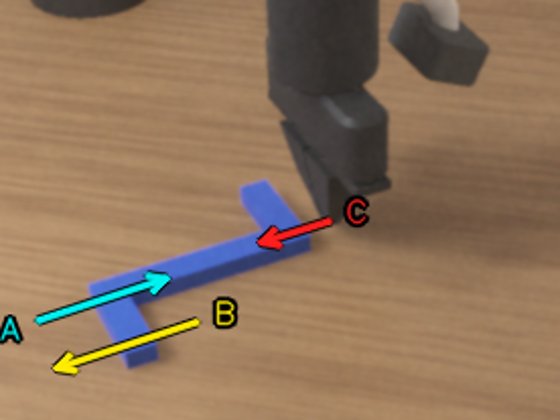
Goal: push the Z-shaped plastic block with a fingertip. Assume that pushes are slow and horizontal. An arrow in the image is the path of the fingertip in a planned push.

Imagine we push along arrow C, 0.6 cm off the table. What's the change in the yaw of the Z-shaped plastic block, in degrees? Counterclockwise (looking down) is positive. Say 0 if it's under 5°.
0
